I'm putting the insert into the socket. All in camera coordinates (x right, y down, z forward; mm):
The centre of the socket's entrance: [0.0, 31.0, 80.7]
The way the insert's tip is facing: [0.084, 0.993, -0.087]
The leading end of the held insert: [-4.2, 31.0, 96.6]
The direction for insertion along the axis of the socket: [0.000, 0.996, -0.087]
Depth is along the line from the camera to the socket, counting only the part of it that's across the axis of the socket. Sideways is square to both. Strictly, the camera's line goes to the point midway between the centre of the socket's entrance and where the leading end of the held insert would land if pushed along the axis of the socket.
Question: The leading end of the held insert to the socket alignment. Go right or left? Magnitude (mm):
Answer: Right, 3.8 mm
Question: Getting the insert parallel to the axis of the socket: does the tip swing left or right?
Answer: Left
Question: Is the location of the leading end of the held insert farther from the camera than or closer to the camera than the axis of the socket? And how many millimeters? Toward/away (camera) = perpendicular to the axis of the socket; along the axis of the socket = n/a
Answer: Farther, 15.9 mm
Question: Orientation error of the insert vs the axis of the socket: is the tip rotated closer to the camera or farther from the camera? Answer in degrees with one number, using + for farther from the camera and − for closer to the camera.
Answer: 0
